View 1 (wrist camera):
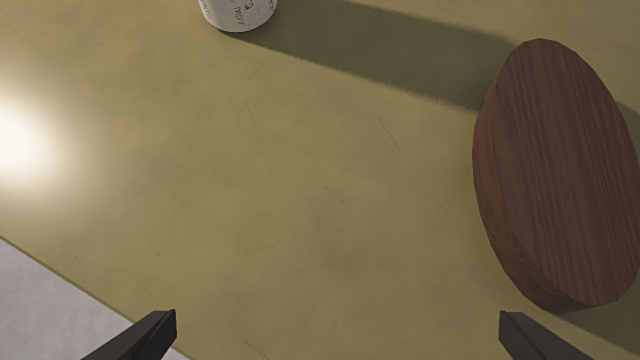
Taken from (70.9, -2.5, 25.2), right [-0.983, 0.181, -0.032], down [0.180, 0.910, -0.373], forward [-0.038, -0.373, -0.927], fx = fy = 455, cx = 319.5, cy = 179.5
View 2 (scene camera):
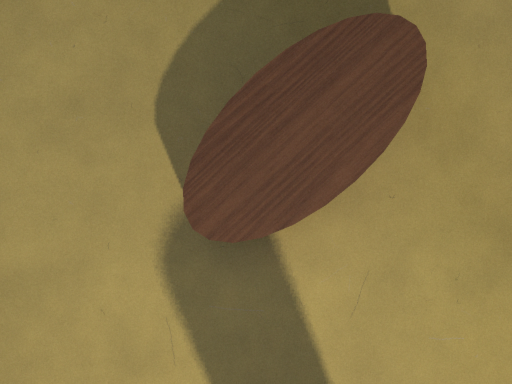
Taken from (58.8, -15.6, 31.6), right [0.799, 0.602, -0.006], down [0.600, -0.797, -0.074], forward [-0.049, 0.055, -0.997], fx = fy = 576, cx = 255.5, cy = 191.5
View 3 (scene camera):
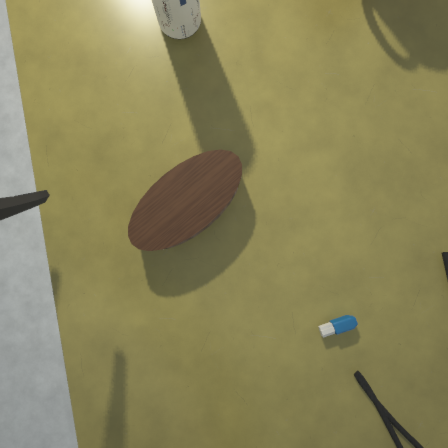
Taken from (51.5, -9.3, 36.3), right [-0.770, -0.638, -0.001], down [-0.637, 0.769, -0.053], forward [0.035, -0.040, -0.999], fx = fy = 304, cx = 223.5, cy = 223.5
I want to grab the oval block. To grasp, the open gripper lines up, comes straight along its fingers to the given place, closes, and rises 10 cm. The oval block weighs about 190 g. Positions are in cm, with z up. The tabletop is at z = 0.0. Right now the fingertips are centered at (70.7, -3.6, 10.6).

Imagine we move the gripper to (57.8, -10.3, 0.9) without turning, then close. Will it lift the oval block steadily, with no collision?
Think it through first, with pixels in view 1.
Open fingertips: (447, 173) and (624, 172)
Their height above the table: 0.9 cm
Way in: clear.
The fingers overlap it by 3.5 cm from their tips.
Width at the pads: 7.1 cm
Once gripped, the pads press on it head-on.
Weight: about 190 g
Center of mass: (549, 170)
The pads can hold that.
Answer: Yes

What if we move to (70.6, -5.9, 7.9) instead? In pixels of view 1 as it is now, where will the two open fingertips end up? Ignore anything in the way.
(198, 266) and (458, 267)

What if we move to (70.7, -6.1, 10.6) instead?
(172, 246) and (473, 246)

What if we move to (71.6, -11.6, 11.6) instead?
(127, 94) and (407, 91)
